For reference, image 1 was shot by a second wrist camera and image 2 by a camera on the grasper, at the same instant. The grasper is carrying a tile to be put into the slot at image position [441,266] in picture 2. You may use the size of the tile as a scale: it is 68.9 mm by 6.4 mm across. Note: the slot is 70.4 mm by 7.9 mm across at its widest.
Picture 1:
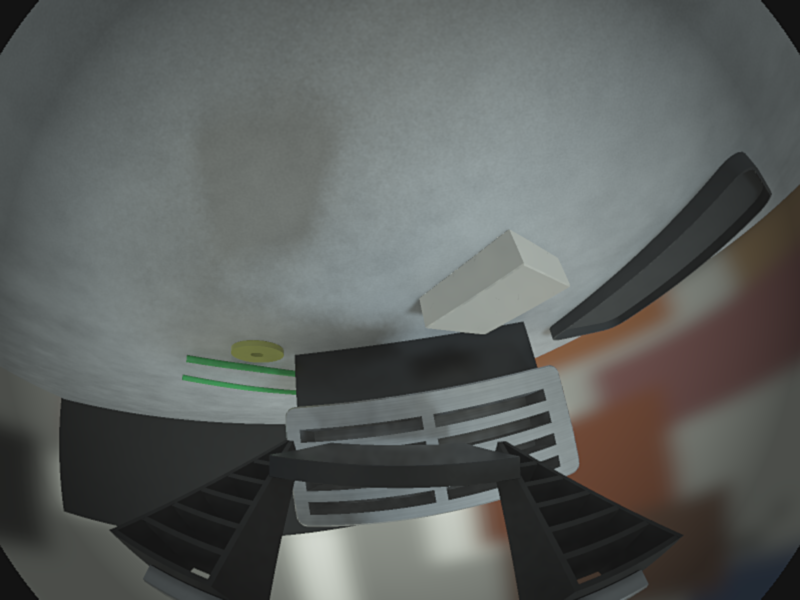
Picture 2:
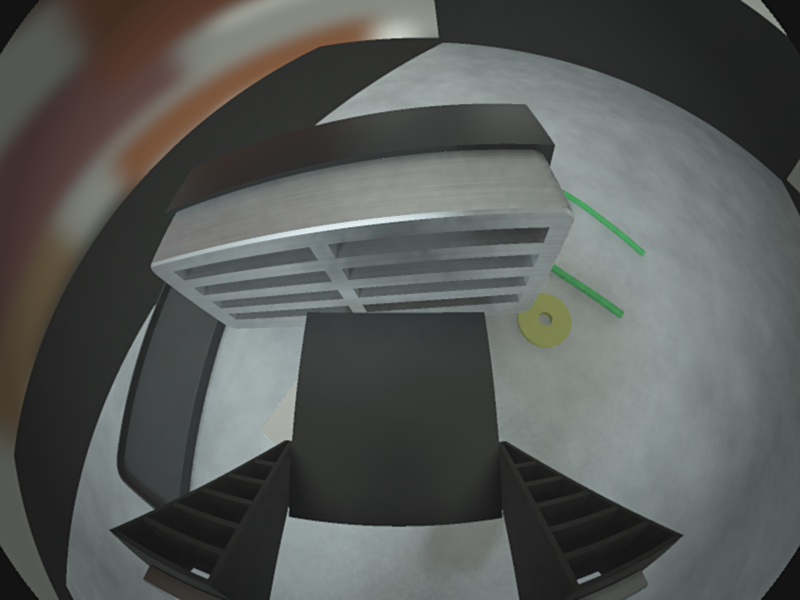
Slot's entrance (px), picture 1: [367, 481]
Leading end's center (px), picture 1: [397, 451]
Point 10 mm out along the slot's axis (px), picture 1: [365, 484]
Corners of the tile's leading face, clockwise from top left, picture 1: [330, 442], [463, 442], [463, 454], [330, 454]
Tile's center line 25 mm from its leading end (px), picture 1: [396, 456]
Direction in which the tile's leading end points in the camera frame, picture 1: [0.00, 0.41, 0.91]
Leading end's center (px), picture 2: [395, 316]
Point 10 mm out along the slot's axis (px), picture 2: [443, 291]
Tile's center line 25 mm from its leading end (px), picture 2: [395, 379]
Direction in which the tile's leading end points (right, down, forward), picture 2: [0.00, -0.86, 0.51]
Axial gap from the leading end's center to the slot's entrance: 10.7 mm
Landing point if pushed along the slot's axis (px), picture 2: [395, 291]
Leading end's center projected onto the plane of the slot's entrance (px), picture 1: [397, 450]

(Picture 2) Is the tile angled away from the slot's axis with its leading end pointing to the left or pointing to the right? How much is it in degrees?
0°

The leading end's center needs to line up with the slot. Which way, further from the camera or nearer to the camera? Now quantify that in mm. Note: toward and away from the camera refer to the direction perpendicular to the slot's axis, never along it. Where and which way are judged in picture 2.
17.1 mm nearer

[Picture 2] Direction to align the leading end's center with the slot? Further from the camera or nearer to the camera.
Nearer

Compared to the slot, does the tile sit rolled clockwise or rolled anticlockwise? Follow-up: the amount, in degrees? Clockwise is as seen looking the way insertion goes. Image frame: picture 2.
9° clockwise

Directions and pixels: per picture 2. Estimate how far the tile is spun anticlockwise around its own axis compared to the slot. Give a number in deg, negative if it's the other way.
-9

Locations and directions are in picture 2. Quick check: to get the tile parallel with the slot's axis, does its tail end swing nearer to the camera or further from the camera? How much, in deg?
3° further

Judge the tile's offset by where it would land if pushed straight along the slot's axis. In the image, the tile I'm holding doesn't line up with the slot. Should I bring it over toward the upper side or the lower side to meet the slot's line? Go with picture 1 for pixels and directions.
lower
